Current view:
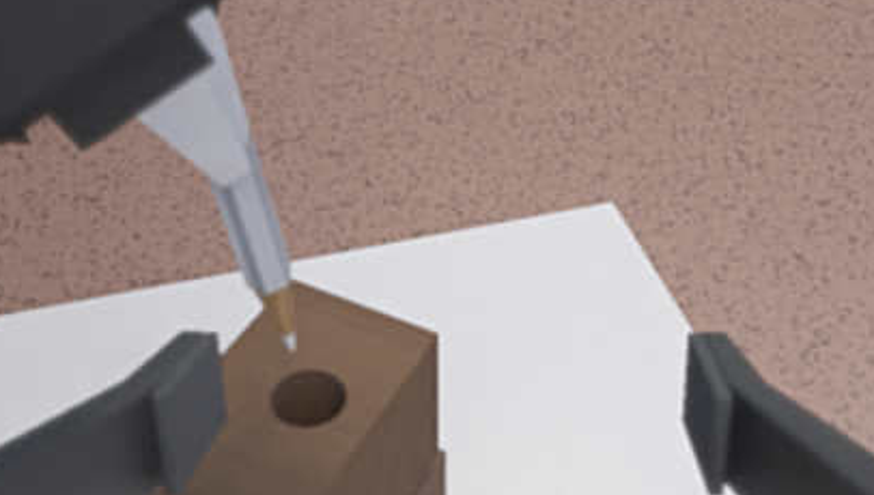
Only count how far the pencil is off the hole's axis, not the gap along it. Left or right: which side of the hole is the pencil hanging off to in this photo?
left
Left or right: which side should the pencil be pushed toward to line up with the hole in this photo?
right
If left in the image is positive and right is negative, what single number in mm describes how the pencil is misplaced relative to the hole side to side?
+2 mm
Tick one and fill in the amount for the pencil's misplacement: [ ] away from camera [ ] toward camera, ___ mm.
Away from camera, 5 mm
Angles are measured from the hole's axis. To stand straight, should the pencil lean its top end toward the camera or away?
toward
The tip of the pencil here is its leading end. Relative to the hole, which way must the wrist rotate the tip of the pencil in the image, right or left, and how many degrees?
Left, 6.6 degrees
